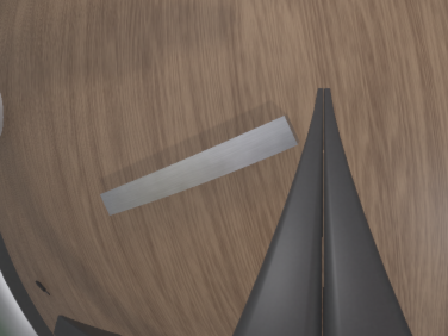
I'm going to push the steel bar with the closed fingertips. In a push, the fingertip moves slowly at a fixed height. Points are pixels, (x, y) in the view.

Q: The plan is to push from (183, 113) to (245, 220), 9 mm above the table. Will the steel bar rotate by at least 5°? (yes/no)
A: yes
